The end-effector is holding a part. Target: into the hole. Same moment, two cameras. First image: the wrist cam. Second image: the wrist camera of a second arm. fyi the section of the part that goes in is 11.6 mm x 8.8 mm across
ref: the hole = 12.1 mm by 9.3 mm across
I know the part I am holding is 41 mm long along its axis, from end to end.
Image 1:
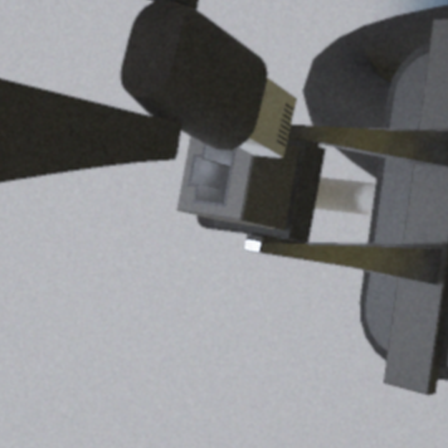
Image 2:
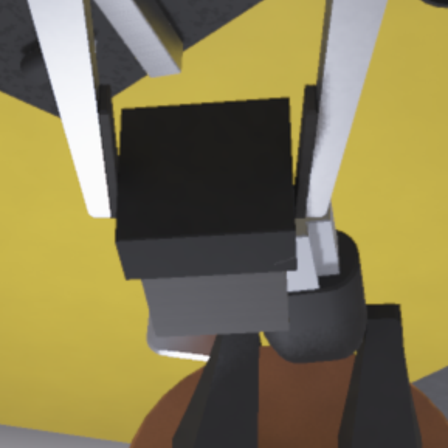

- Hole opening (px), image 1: (214, 172)
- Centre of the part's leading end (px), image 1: (275, 127)
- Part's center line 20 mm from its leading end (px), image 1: (220, 92)
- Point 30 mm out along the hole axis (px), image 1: (115, 143)
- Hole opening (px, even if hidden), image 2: (222, 282)
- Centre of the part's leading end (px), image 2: (289, 205)
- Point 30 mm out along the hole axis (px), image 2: (238, 387)
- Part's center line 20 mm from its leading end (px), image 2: (304, 276)
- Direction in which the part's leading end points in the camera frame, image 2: [-0.19, -0.41, -0.89]
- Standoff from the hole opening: 2.9 mm
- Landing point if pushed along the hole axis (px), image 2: (288, 193)
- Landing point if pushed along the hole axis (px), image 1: (283, 130)
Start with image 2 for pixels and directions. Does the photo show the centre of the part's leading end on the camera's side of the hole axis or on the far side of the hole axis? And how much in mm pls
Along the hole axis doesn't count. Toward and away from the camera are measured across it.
14.0 mm to the far side
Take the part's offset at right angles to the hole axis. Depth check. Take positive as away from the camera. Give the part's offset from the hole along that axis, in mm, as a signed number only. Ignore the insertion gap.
+14.0
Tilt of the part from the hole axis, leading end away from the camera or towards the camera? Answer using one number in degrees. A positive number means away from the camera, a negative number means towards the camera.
-3
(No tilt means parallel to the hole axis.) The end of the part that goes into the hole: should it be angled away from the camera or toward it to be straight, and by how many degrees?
Away from the camera, 3°
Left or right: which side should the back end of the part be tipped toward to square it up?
Left
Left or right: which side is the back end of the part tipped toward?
Right
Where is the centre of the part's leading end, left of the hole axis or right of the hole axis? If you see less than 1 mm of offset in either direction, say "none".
Right
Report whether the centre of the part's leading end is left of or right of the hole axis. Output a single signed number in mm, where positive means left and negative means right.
-10.4
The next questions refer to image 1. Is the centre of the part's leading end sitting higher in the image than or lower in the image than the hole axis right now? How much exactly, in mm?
12.2 mm higher
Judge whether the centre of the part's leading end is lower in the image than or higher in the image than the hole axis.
Higher
